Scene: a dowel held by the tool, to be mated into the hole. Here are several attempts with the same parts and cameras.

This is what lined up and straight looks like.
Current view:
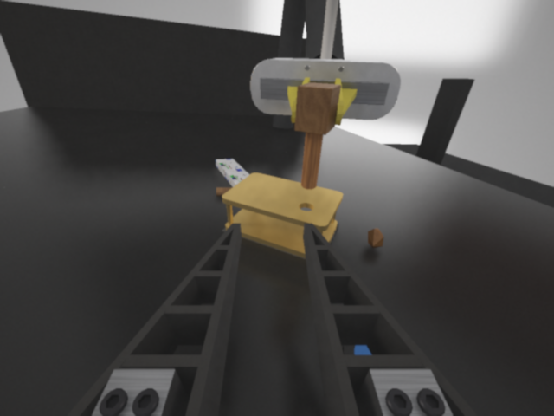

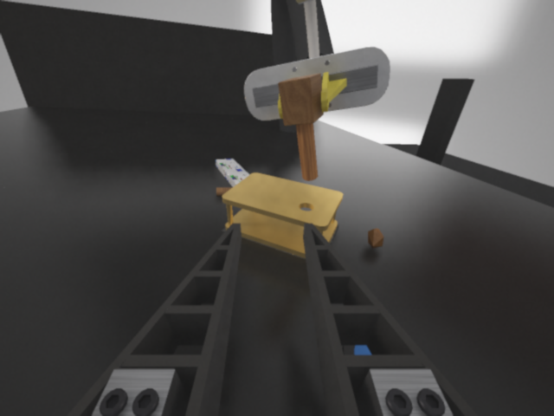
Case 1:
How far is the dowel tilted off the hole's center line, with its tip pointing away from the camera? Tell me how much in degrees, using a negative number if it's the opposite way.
-1

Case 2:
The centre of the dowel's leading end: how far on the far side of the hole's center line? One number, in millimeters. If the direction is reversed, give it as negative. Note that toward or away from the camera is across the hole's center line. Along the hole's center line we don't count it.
6

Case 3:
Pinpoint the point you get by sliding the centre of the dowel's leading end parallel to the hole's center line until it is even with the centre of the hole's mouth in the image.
(307, 203)

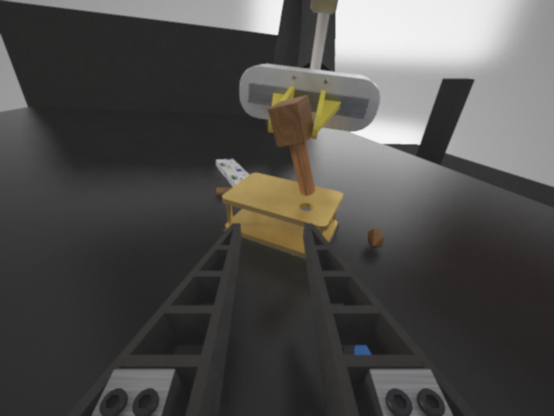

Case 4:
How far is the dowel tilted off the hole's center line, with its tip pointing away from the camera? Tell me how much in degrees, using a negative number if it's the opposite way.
-1

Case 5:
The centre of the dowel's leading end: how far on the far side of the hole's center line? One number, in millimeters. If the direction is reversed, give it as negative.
5

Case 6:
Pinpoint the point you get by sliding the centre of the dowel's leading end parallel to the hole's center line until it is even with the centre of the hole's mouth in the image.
(306, 203)

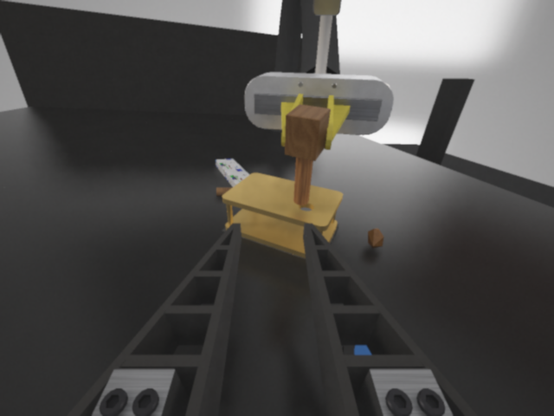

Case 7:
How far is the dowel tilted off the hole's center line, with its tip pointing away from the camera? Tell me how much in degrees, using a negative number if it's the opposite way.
7

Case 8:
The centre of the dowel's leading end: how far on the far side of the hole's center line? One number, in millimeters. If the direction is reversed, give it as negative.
-3

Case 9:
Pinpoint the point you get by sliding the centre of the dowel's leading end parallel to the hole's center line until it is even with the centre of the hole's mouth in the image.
(300, 208)

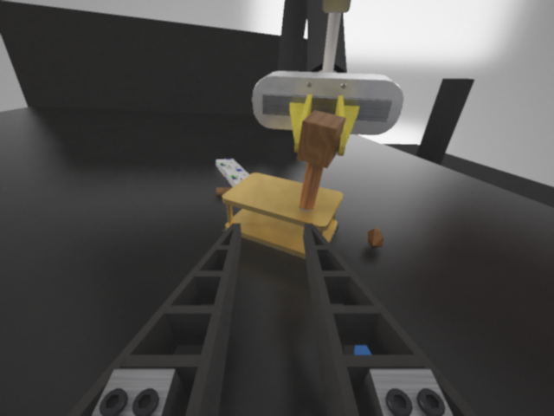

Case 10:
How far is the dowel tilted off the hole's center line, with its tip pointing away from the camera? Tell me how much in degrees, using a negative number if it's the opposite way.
7

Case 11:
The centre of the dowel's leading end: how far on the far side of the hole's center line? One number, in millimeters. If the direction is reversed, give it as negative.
-3

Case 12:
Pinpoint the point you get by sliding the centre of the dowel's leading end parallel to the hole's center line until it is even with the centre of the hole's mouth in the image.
(306, 208)
